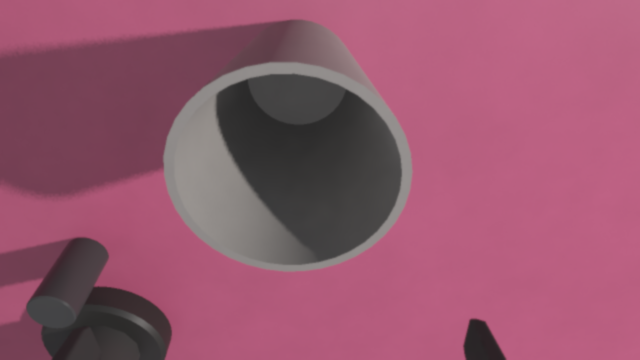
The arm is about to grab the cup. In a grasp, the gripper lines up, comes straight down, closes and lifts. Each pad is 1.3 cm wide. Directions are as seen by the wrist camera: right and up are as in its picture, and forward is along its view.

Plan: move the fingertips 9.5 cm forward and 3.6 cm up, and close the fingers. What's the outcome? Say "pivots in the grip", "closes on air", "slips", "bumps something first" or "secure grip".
secure grip
